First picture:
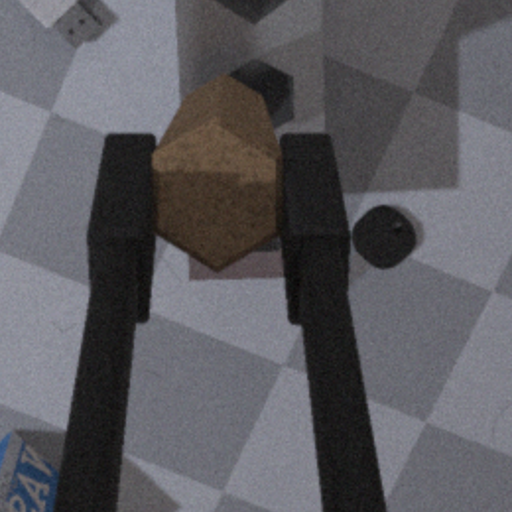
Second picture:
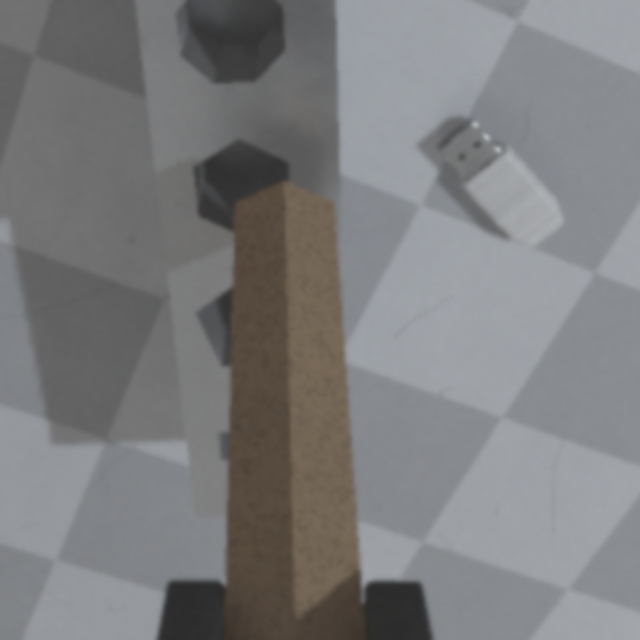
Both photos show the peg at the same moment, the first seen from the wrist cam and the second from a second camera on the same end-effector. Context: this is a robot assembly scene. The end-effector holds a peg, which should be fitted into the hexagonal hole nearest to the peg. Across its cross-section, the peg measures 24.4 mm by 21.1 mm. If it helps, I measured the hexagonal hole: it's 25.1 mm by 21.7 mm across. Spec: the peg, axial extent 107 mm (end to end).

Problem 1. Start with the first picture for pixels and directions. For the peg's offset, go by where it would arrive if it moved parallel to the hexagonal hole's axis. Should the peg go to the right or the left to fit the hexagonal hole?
It should go to the right.

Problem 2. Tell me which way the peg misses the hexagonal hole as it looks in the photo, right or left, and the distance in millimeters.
Left, 10 millimeters

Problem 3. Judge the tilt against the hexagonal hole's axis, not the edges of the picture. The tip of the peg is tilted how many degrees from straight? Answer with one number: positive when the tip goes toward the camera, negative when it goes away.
-17.6°

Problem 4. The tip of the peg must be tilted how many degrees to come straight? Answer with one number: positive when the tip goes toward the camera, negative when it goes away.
+17.6°

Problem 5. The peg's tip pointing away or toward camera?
away

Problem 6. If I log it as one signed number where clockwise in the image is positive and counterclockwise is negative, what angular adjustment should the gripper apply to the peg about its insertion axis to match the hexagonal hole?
-2.4°

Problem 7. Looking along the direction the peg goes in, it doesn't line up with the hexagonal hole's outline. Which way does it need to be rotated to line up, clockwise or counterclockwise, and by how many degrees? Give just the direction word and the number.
counterclockwise 2.4

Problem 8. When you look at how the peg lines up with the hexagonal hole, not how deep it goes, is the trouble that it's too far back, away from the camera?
No
